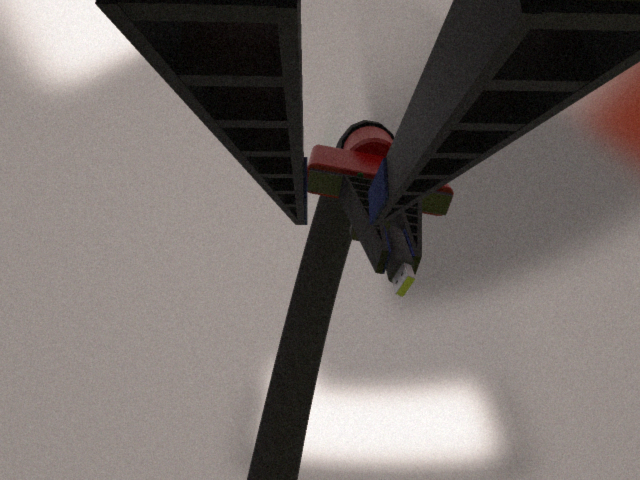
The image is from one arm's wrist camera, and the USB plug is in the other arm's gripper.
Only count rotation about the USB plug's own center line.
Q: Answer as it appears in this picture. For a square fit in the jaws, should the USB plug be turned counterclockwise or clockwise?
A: Counterclockwise
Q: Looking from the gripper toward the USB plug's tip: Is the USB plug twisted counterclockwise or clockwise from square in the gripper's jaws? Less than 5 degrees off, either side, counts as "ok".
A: Counterclockwise
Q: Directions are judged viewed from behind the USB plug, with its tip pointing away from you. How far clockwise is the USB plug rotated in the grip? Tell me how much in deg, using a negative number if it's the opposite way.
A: -14
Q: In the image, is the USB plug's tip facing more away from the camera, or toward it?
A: Toward
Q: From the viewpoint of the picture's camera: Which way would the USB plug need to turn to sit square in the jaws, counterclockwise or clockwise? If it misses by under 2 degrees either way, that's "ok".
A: Counterclockwise
